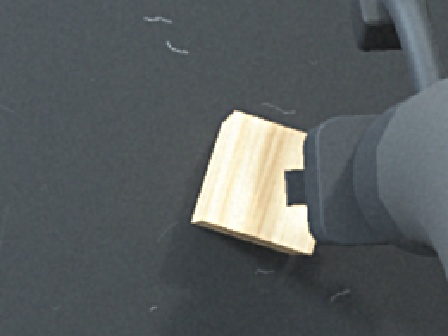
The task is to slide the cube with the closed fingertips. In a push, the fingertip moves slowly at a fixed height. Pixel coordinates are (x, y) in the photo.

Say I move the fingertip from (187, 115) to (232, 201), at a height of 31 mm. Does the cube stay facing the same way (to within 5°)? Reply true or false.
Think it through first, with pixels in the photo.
In the photo, it goes mostly down.
The center of mass is at (264, 185).
The push's line passes left of the center of mass.
Pushing down, left of the center of mass, turns it counterclockwise.
Answer: false
